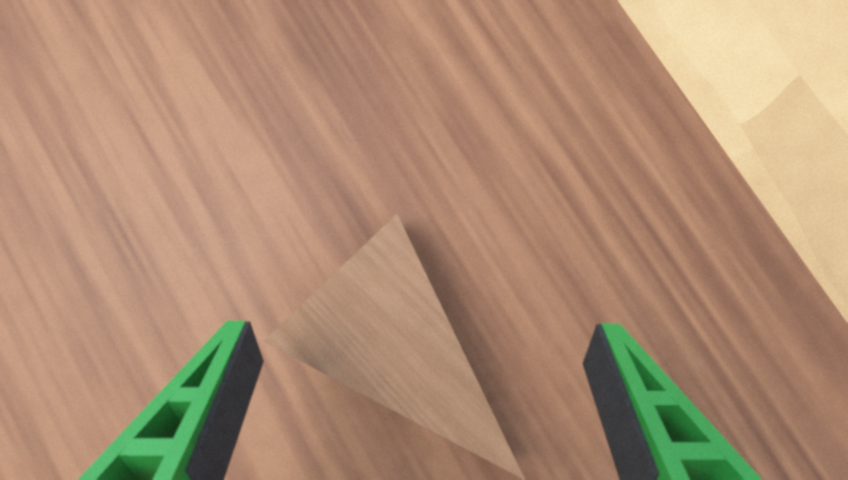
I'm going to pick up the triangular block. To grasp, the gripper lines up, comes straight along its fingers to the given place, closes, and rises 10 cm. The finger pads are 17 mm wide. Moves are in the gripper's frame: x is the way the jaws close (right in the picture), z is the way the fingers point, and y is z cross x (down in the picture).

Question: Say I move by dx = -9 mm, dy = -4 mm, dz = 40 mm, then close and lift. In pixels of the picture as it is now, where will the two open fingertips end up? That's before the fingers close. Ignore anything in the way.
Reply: (262, 238) and (530, 240)

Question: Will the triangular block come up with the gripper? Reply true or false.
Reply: false
